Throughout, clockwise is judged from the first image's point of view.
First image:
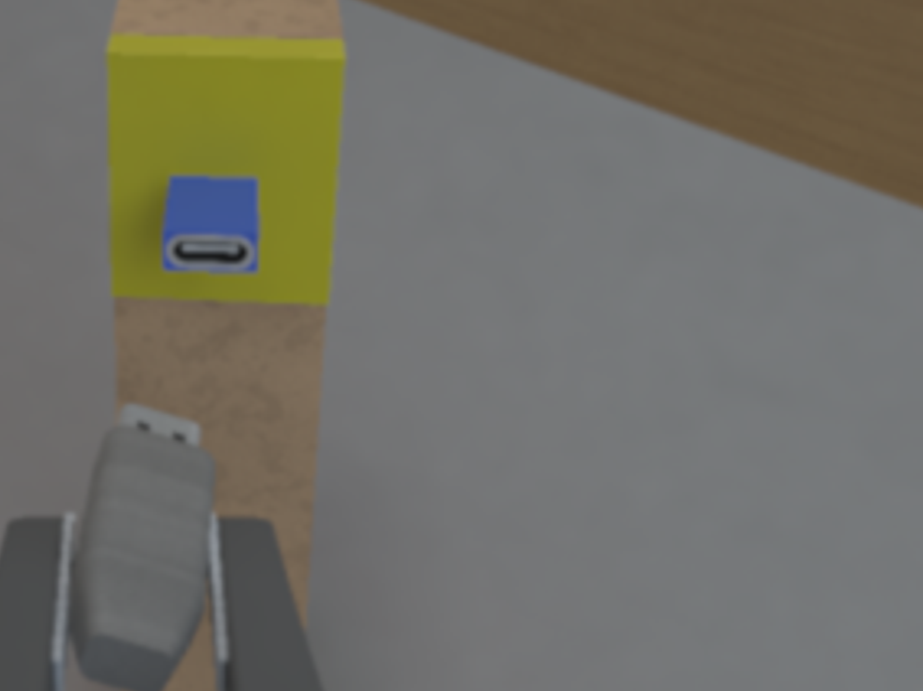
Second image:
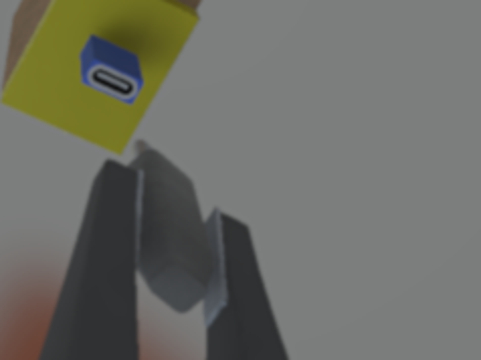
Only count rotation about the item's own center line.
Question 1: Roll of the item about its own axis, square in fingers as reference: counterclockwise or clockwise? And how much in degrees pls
16.7° clockwise
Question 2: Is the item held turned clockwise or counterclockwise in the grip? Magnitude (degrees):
16.7° clockwise
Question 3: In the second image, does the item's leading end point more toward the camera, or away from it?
Away
